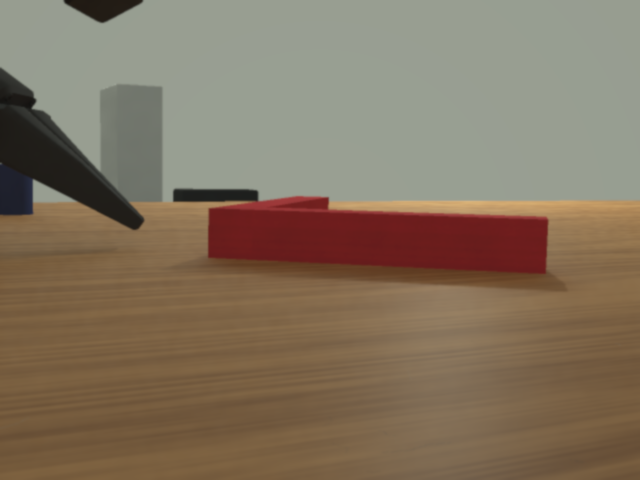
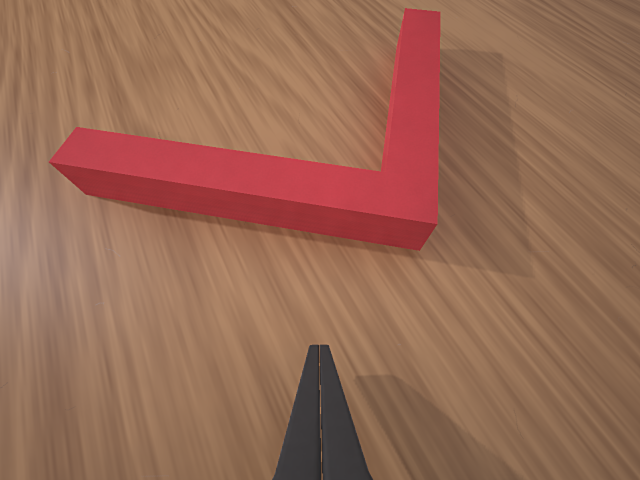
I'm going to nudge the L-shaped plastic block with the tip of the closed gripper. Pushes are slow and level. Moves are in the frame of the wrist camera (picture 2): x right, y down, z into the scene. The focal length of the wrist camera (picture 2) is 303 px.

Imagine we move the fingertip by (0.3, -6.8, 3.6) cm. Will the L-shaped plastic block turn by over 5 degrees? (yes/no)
no
